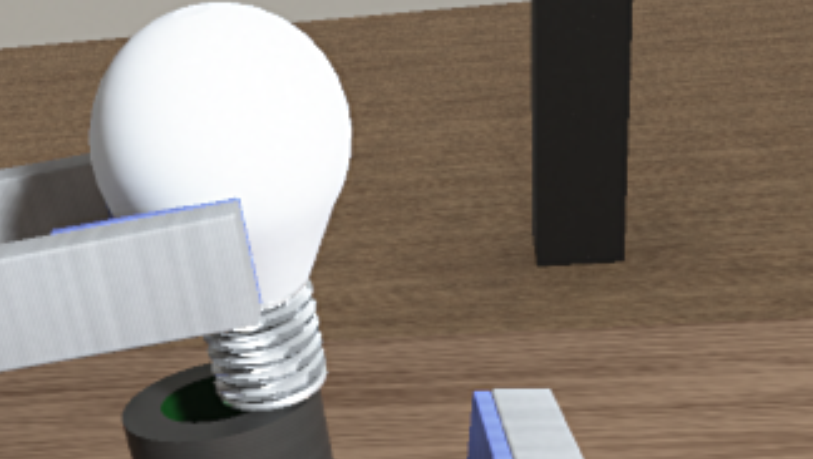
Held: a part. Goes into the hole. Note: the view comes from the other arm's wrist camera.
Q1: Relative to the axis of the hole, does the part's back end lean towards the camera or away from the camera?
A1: Towards
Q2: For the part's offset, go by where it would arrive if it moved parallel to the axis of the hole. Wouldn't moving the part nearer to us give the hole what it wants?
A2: No
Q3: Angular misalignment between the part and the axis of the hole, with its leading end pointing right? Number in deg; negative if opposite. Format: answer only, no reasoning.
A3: 0.9
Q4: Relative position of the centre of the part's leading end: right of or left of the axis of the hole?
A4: Right
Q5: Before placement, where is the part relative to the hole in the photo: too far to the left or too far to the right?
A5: It's too far to the right.
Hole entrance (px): (219, 396)
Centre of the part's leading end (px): (272, 383)
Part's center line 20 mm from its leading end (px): (240, 232)
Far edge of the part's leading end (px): (266, 358)
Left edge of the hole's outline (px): (160, 409)
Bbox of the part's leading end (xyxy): [218, 355, 327, 413]
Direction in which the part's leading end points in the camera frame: [0.20, 0.82, 0.54]
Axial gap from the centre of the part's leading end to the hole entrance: 1 mm
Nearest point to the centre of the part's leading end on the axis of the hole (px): (218, 389)
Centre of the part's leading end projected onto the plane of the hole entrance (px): (274, 390)
